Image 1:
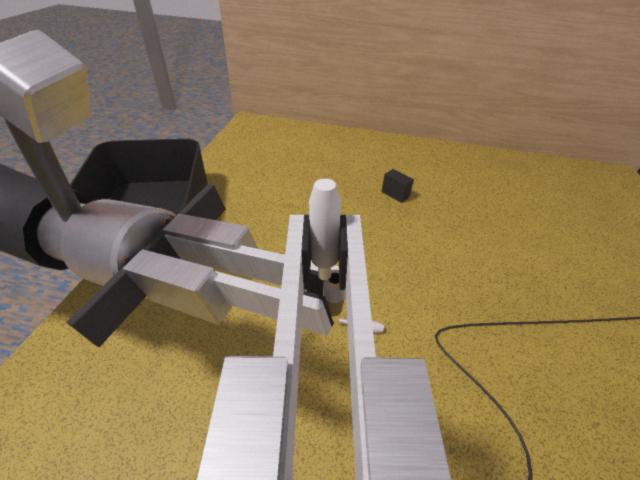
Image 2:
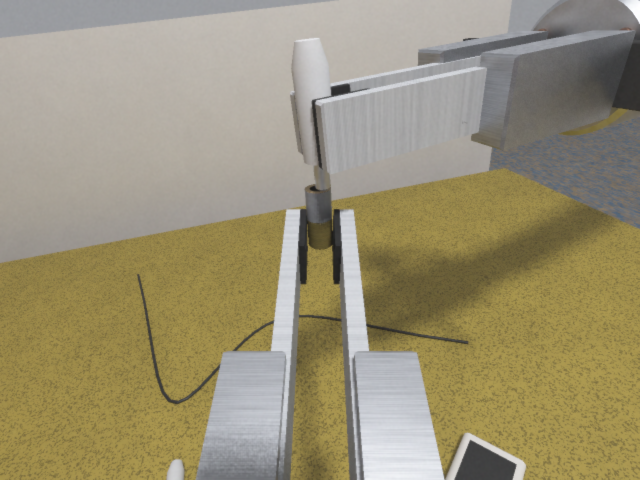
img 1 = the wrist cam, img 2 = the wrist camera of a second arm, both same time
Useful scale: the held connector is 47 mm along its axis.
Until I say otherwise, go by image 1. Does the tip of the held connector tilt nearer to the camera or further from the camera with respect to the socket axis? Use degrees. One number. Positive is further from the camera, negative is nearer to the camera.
-4

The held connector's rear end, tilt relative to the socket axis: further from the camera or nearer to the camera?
Further

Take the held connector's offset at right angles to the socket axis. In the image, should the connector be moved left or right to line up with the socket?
Right

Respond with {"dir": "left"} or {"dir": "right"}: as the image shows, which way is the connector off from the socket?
{"dir": "left"}

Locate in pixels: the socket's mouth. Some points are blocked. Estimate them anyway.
(335, 278)

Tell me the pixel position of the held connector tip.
(324, 276)

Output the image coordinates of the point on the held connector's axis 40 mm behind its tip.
(324, 201)

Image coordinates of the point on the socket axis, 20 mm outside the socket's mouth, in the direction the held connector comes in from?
(337, 247)

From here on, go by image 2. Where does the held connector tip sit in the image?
(323, 188)

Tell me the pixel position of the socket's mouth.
(317, 188)

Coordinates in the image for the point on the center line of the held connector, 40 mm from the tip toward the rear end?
(309, 66)

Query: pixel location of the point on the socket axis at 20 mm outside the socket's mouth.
(314, 133)

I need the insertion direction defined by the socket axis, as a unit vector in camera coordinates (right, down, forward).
[0.05, 0.87, 0.49]

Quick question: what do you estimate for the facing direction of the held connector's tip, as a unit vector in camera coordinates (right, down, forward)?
[0.11, 0.84, 0.54]

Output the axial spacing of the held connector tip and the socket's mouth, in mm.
1.4 mm

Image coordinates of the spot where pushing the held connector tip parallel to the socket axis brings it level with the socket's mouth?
(323, 192)

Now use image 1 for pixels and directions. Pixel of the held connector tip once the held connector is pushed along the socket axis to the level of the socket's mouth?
(324, 278)

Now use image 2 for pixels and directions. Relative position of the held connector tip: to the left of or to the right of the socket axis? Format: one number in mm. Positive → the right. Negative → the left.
2.1
